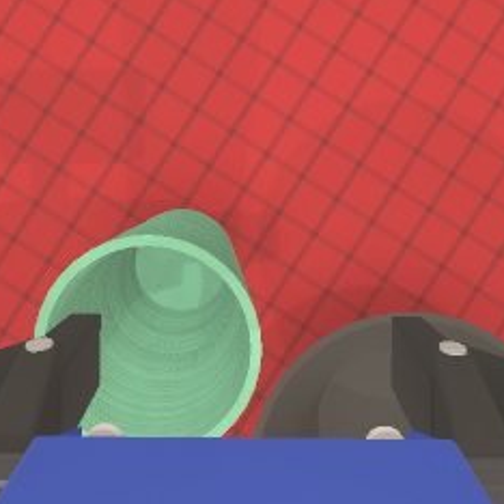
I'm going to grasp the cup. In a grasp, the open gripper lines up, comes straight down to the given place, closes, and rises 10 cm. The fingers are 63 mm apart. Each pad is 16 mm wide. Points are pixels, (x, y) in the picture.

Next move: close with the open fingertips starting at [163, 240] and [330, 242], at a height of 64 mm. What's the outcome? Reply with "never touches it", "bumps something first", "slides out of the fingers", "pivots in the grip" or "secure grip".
bumps something first
